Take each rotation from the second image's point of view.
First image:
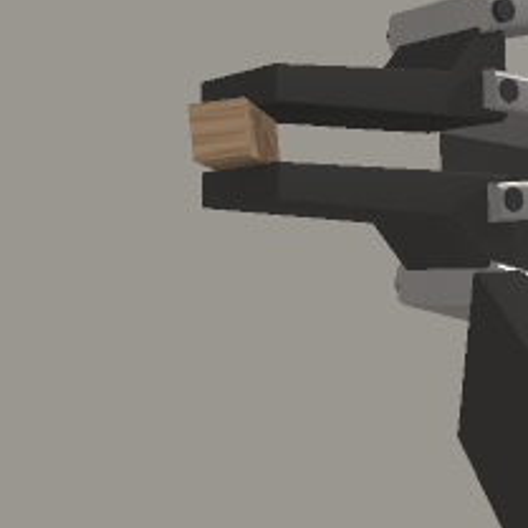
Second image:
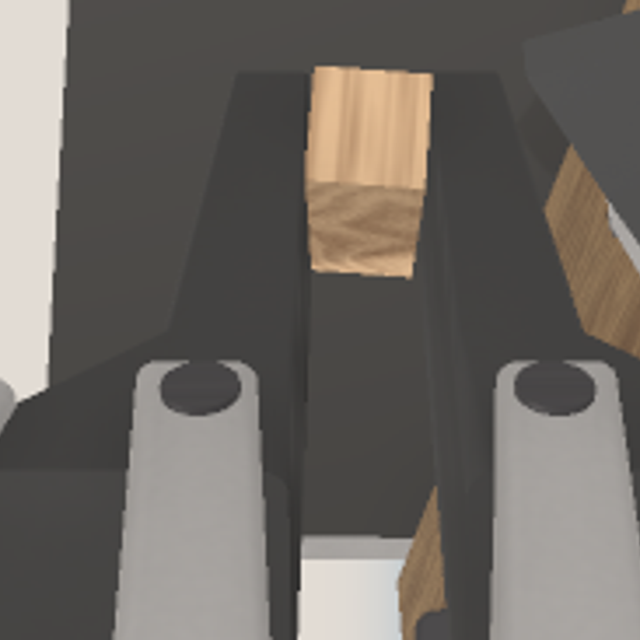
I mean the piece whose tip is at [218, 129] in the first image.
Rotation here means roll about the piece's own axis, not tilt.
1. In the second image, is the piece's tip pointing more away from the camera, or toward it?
away
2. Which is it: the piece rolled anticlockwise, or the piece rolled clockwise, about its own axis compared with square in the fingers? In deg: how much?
clockwise, 4 degrees
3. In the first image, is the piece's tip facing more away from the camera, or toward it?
toward
